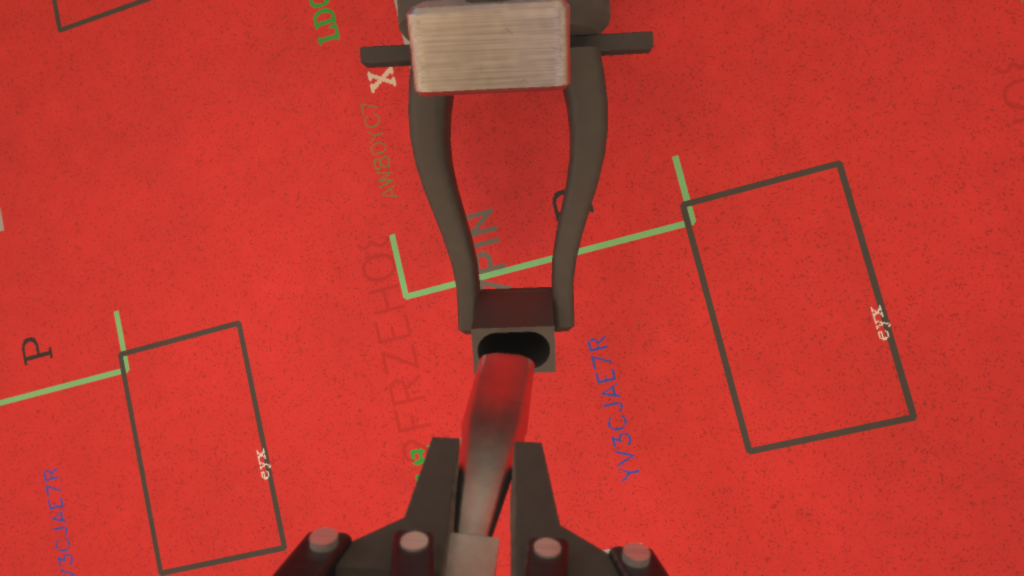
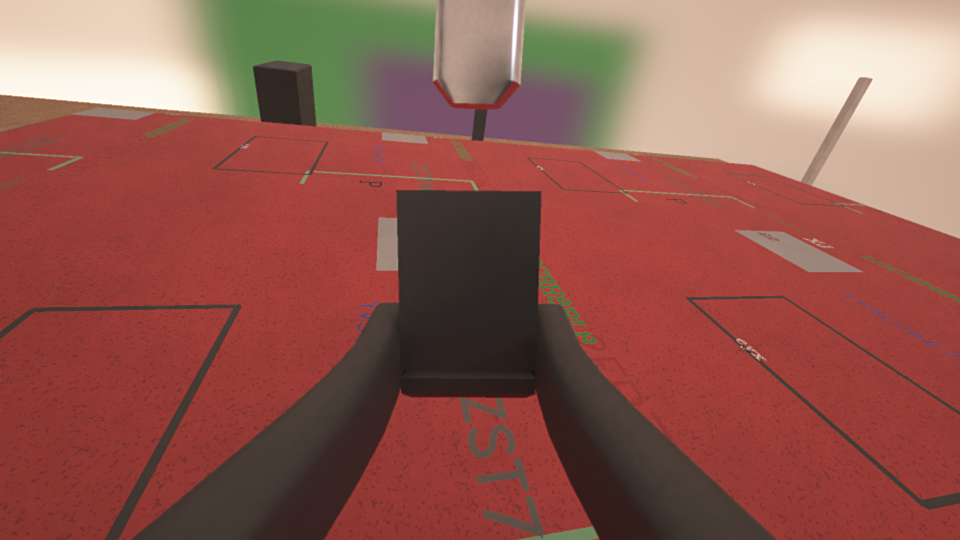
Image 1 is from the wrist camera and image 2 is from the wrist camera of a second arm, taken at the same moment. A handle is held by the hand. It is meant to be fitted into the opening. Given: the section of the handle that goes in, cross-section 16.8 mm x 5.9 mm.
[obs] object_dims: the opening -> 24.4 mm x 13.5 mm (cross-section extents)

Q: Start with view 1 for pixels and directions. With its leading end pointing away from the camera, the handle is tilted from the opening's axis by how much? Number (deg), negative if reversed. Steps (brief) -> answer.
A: Leading end at (508, 358)
50 mm back along its center line: (489, 452)
If it were straight, that would be at (499, 446)
The difference has a component of 6.4 px away from the camera
At about 3.64 px/mm, that's 6.4 / 3.64 = 1.8 mm
Its tail end leans asin(1.8 / 50) = 2° that way, so its leading end points toward the camera
=> -2

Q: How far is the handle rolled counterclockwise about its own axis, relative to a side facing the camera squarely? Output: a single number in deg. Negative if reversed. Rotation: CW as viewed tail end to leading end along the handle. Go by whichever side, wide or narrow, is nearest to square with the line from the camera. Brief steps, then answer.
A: Across its leading end, its midline runs from (491, 357) to (524, 360)
Square to the camera, that would run from (492, 355) to (524, 362)
So it's rolled about 7° counterclockwise
=> +7

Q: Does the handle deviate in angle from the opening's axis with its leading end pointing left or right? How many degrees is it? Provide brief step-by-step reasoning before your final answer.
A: Leading end at (508, 358)
50 mm back along its center line: (489, 452)
If it were straight, that would be at (499, 446)
The difference has a component of 9.8 px left
At about 4.19 px/mm, that's 9.8 / 4.19 = 2.3 mm
Its tail end leans asin(2.3 / 50) = 3° that way, so its leading end points right
=> right, 3°

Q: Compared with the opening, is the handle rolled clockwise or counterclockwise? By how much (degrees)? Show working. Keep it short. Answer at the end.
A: Across its leading end, its midline runs from (491, 357) to (524, 360)
Matched to the opening, that would run from (491, 358) to (524, 358)
So it's rolled about 6° clockwise
=> clockwise, 6°

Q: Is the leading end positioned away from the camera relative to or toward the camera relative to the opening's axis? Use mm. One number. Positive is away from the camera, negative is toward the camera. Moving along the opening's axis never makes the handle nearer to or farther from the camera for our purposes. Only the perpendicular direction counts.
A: -4.4

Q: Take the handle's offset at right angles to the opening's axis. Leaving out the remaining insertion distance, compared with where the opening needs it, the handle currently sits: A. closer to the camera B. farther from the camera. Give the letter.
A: A
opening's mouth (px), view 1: (513, 350)
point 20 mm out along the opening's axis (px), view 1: (511, 377)
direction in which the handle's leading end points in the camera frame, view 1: [0.08, -0.35, 0.93]
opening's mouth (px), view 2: (470, 192)
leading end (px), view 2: (475, 106)
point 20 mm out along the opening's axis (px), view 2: (470, 92)
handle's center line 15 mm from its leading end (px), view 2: (479, 23)
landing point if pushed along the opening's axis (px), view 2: (474, 191)
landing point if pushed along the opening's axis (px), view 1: (510, 338)

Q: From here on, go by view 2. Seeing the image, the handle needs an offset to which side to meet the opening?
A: The left

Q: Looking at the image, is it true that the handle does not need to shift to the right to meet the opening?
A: Yes
